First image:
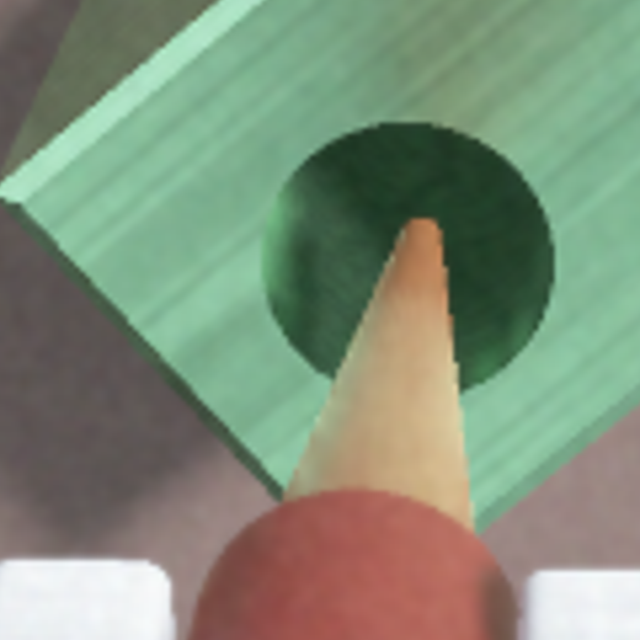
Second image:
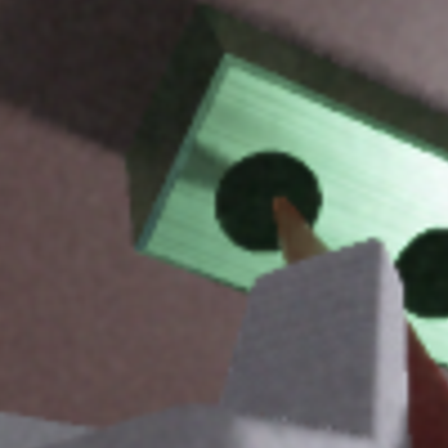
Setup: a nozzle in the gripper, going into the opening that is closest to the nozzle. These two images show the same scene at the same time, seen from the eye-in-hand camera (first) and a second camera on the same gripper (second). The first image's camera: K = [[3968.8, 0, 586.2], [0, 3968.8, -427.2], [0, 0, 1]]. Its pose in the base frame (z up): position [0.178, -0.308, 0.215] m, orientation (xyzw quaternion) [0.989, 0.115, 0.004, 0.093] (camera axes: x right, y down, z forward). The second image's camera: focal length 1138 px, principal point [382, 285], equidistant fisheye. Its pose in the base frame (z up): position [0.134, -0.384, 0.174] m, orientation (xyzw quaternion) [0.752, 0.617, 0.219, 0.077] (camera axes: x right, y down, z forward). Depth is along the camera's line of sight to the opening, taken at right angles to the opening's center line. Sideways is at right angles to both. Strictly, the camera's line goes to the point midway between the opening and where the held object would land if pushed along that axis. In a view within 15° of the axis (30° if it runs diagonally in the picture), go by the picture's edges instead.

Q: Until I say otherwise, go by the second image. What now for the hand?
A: It's lined up and straight, so slide it straight in.
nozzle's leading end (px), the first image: [420, 236]
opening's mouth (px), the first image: [407, 262]
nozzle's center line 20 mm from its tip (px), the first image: [394, 407]
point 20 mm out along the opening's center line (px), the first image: [379, 436]
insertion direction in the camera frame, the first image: [0.01, -0.18, 0.98]
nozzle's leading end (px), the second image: [280, 203]
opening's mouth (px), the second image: [268, 203]
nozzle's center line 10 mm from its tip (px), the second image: [293, 230]
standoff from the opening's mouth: 0 mm
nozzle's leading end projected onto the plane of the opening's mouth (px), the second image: [280, 202]
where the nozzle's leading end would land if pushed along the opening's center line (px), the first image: [420, 235]
